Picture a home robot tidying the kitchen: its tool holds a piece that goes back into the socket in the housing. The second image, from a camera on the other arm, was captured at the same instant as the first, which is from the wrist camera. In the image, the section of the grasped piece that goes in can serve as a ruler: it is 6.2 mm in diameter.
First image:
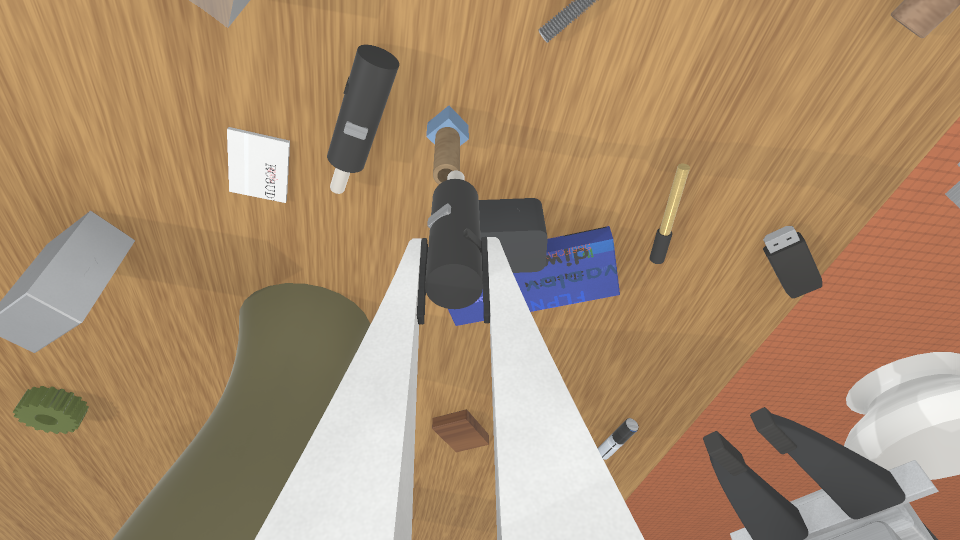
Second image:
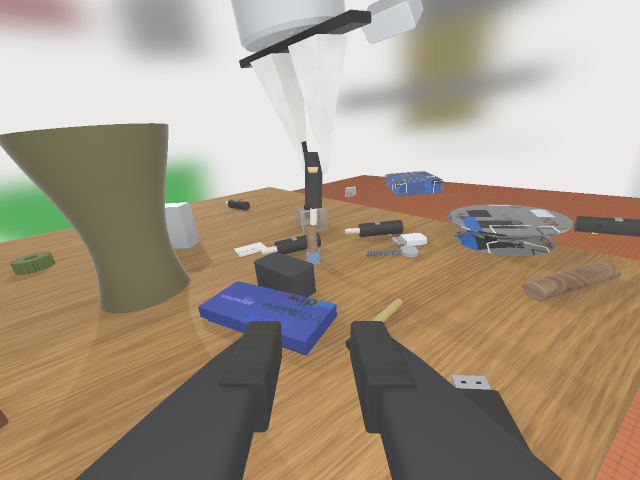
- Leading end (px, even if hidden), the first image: (456, 177)
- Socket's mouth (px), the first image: (446, 176)
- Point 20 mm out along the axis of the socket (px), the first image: (445, 210)
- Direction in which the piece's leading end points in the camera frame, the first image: [-0.03, -0.60, 0.80]
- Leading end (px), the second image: (313, 224)
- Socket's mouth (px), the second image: (310, 225)
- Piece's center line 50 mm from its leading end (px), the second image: (313, 167)
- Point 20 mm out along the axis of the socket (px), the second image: (308, 204)
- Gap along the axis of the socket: 1.3 mm
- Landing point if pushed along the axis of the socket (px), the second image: (313, 225)
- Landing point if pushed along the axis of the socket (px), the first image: (456, 175)
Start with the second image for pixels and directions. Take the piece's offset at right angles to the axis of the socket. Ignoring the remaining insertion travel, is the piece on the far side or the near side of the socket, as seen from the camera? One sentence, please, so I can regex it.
It is on the near side.
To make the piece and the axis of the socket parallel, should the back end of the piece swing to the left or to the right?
Left
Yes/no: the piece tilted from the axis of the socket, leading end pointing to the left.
Yes
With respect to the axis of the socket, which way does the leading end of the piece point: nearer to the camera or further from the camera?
Nearer
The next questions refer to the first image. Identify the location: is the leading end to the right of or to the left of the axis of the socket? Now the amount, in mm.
Right, 3.5 mm
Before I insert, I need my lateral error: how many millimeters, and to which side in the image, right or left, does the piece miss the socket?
3.5 mm, right
